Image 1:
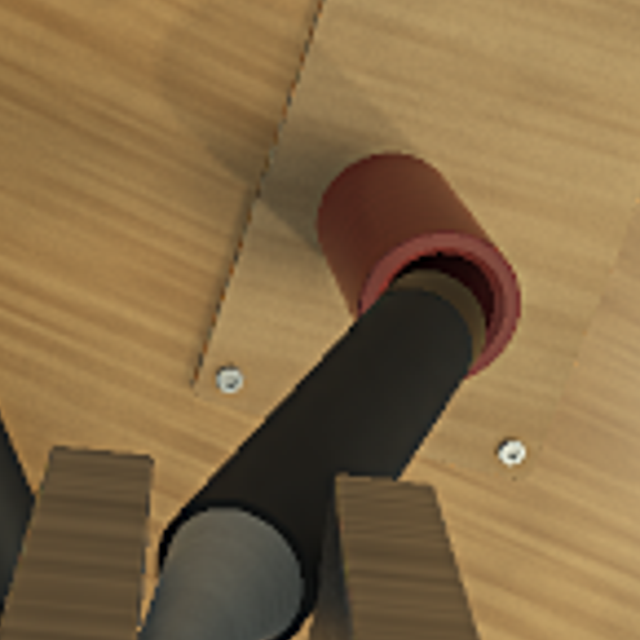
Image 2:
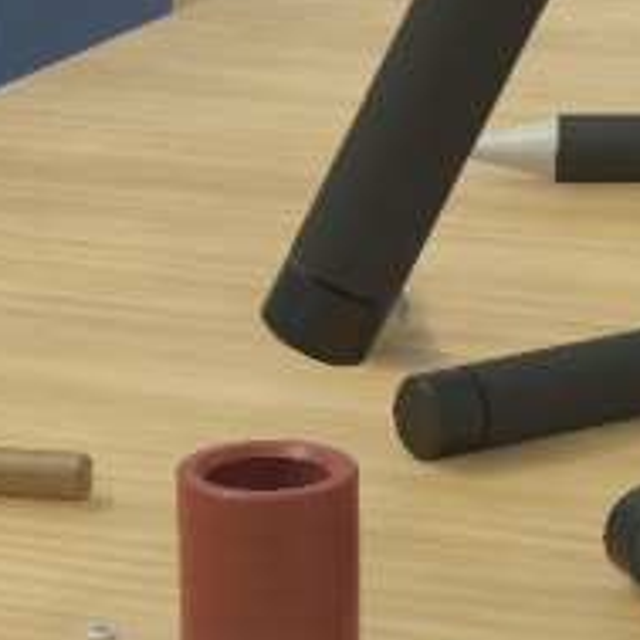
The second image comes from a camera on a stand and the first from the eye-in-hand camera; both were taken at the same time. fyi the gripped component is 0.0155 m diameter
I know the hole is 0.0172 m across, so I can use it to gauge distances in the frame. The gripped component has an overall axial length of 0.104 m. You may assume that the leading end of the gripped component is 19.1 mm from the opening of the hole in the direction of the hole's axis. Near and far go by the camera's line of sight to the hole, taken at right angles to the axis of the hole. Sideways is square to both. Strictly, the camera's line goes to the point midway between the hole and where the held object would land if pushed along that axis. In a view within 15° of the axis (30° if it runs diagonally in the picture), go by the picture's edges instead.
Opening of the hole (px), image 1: (440, 310)
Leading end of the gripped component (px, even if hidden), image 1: (431, 324)
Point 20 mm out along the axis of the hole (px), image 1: (472, 364)
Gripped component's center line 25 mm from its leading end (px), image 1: (383, 384)
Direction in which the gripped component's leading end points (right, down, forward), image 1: [0.35, -0.18, 0.92]
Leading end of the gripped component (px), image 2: (310, 341)
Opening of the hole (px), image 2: (267, 467)
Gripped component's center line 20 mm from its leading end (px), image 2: (376, 208)
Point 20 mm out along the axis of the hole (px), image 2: (264, 324)
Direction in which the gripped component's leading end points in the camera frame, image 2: [-0.40, 0.83, 0.39]
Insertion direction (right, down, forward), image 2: [0.04, 0.93, 0.35]
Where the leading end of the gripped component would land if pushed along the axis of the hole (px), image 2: (312, 479)
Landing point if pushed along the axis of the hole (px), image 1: (403, 274)
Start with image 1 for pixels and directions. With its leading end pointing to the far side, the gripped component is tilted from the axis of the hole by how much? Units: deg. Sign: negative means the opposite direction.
16.9
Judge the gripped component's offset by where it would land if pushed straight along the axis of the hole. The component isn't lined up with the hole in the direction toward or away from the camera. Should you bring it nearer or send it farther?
Farther
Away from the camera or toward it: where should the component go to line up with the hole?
Away from it
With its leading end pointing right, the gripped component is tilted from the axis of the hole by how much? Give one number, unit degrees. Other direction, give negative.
20.3
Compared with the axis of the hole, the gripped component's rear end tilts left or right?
Left
